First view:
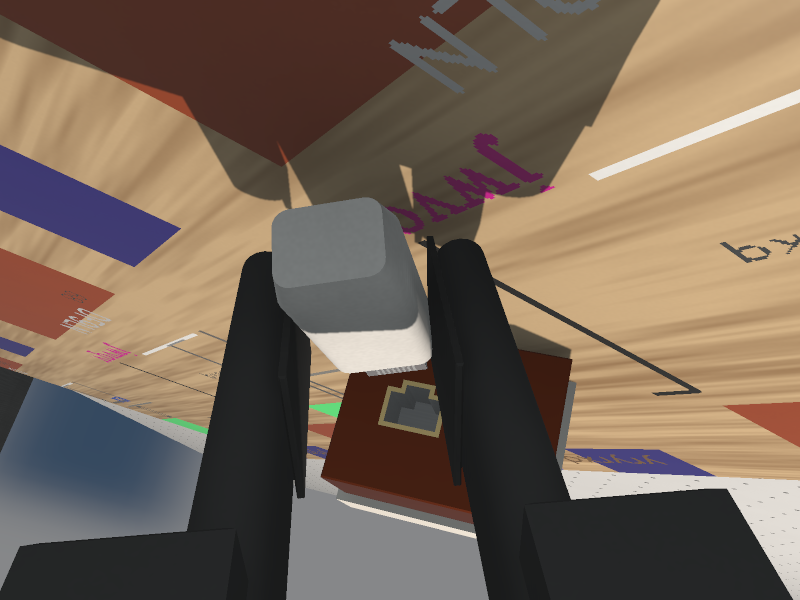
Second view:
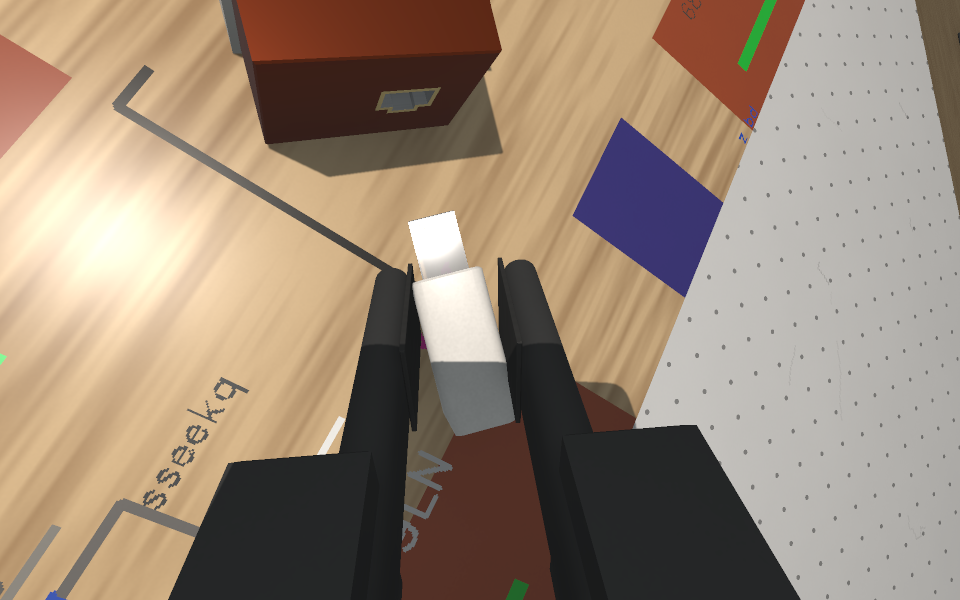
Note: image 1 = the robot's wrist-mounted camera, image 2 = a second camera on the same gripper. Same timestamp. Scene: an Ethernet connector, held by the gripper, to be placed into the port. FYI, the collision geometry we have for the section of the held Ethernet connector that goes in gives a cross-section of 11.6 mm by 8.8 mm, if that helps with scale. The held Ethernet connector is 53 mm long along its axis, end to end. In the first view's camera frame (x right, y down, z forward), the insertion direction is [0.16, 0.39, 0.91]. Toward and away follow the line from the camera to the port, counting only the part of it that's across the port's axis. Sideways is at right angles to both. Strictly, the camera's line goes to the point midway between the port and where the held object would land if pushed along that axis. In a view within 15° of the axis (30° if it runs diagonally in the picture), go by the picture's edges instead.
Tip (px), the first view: x=396, y=356
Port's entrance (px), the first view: x=412, y=411
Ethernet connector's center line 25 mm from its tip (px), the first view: x=371, y=314
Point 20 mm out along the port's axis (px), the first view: x=398, y=387
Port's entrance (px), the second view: x=407, y=99
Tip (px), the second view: x=431, y=218
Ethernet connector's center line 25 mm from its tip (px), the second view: x=456, y=314
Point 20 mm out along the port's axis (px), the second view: x=427, y=179
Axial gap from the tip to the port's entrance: 28.7 mm
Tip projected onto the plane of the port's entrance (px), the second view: x=403, y=106
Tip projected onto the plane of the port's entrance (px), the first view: x=417, y=395
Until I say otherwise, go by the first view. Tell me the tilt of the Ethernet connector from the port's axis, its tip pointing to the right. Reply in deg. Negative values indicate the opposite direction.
1
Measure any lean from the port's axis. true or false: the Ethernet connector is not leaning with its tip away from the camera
false
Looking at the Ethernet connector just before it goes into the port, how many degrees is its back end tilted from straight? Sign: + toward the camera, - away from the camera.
+2°
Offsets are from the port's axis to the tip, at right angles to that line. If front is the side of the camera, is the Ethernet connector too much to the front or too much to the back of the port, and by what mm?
Too much to the back, 2.7 mm.
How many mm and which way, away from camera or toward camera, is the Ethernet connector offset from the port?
2.7 mm away from the camera.
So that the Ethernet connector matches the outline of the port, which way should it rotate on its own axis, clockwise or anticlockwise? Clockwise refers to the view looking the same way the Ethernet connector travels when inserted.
Clockwise
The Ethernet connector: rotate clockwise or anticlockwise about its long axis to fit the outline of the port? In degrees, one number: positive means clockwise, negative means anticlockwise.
19
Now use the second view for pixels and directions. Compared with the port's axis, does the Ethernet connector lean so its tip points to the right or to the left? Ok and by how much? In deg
0 deg
